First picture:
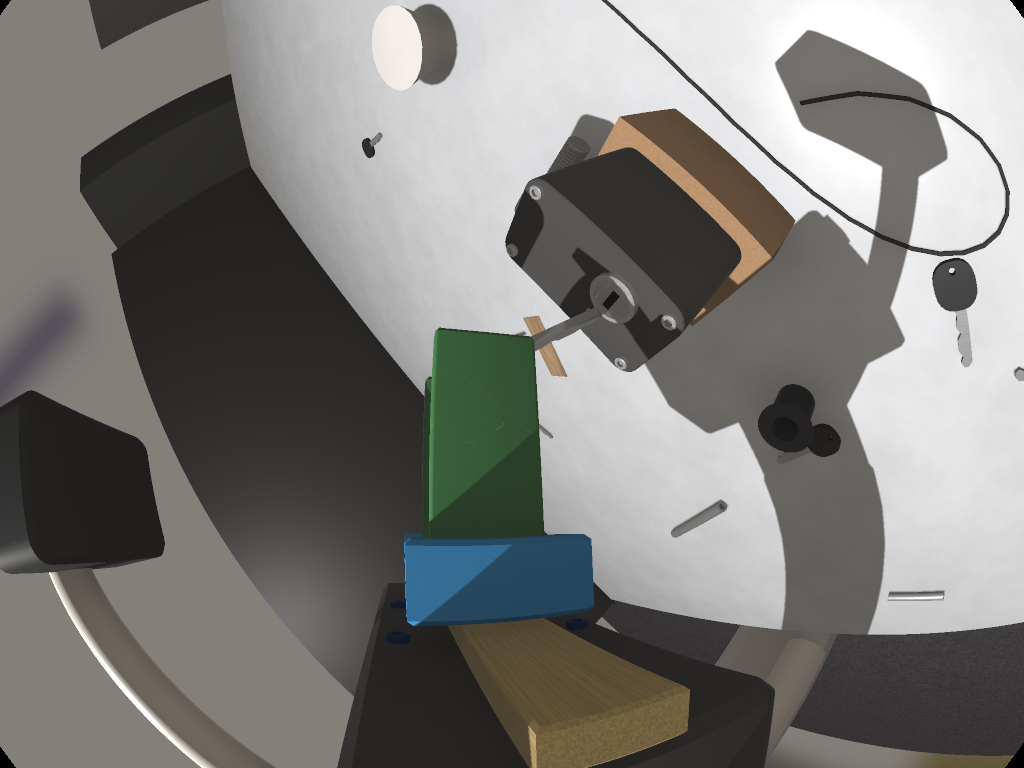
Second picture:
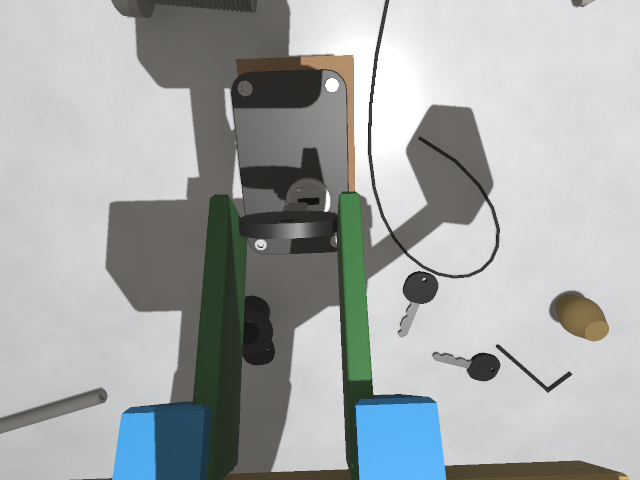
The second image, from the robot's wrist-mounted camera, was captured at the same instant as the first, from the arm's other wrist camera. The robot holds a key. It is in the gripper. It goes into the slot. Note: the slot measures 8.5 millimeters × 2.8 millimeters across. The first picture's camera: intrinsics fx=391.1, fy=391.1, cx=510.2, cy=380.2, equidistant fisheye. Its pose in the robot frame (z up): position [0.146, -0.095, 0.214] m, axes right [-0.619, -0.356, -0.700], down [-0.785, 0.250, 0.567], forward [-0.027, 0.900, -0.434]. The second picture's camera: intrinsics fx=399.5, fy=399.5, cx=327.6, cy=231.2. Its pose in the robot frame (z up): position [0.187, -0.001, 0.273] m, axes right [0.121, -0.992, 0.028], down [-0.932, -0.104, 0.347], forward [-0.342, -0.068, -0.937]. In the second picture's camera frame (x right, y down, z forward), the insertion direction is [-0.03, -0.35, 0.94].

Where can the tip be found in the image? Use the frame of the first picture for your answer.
[598, 314]
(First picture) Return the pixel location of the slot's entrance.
[610, 300]
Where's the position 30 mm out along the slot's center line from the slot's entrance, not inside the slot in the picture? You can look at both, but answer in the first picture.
[551, 348]
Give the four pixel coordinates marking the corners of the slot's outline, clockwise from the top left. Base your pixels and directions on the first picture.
[613, 290], [620, 296], [607, 310], [602, 304]
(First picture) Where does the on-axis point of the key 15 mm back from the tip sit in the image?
[564, 329]
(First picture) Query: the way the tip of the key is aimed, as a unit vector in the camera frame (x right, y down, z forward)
[0.81, -0.41, 0.42]
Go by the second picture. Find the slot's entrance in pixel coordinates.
[308, 201]
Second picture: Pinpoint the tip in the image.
[296, 205]
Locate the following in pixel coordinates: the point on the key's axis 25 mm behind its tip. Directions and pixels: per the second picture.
[293, 213]
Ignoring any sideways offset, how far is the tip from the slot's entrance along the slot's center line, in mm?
4.4 mm
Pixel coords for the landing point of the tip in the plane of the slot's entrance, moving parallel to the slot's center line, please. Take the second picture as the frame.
[297, 202]
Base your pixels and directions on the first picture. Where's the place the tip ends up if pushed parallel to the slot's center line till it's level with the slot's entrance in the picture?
[605, 307]
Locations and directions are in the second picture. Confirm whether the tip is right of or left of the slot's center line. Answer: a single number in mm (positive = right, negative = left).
-4.2
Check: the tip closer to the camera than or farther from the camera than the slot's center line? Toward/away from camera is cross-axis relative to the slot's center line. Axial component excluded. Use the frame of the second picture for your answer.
farther
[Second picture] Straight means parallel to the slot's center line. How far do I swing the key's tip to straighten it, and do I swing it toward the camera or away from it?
10.8°, toward the camera
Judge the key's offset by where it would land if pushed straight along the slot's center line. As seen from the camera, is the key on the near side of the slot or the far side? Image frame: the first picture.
far
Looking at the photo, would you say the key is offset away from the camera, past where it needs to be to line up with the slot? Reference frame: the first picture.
Yes
